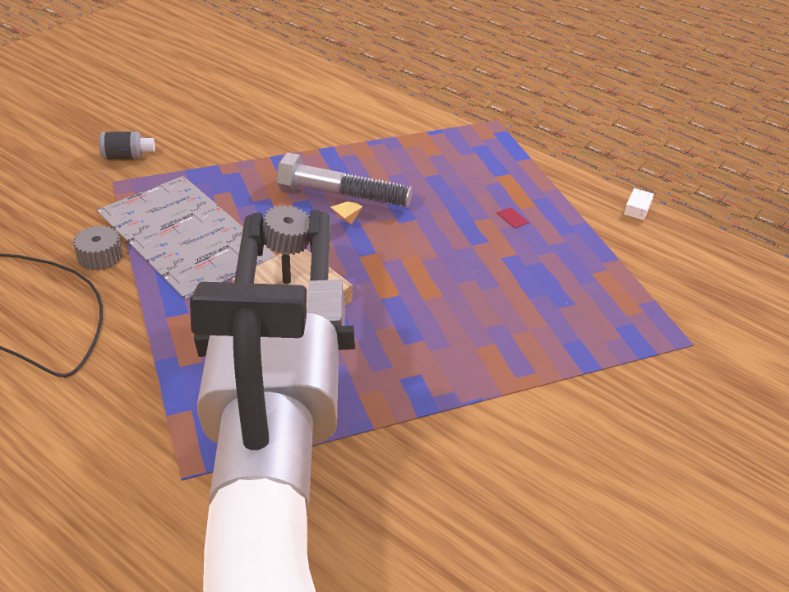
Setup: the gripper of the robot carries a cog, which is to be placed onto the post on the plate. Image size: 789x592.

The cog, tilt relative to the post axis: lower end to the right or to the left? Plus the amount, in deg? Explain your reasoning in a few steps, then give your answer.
Lower end at (284, 239)
10 mm back along its center line: (286, 229)
If it were straight, that would be at (284, 228)
The difference has a component of 2.4 px to the right
At about 1.37 px/mm, that's 2.4 / 1.37 = 1.8 mm
Its back end leans asin(1.8 / 10) = 10° that way, so its lower end points to the left
Answer: left, 10 degrees
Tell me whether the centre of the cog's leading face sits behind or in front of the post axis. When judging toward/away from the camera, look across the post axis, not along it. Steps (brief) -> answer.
Lower end at (284, 239), post at (285, 256)
Gap along the axis ≈ 14.8 mm
Pushed straight on, it lands at (285, 255)
Its miss has a component of 1.6 px away from the viewer
Scale that way ≈ 0.84 px/mm
Offset = 1.6 / 0.84 = 1.9 mm
Answer: behind
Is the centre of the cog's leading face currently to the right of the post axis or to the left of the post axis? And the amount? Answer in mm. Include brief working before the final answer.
Lower end at (284, 239), post at (285, 256)
Gap along the axis ≈ 14.8 mm
Pushed straight on, it lands at (285, 255)
Its miss has a component of 0.2 px to the right
Scale that way ≈ 1.34 px/mm
Offset = 0.2 / 1.34 = 0.1 mm
Answer: right, 0.1 mm
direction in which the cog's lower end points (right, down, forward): [-0.22, 0.73, 0.65]
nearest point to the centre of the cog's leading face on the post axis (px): (284, 241)
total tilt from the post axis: 10 degrees
